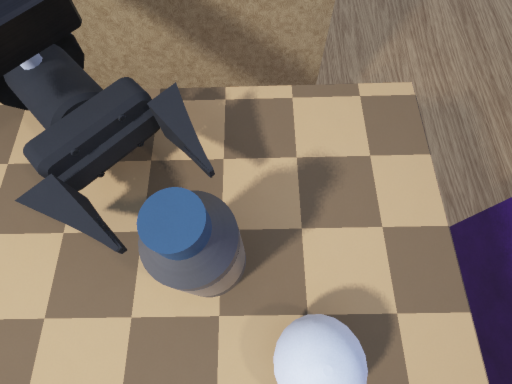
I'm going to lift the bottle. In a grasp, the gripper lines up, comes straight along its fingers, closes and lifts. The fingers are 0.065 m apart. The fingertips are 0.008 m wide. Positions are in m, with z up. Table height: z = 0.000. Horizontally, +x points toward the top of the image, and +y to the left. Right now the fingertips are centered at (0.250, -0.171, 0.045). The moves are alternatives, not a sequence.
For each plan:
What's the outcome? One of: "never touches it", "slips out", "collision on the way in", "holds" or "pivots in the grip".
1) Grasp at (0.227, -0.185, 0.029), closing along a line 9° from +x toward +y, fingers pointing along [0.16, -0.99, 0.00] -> holds
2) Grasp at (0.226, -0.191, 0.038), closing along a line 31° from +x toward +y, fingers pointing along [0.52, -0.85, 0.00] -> holds
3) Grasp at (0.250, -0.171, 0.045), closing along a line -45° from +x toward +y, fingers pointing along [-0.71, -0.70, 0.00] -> never touches it
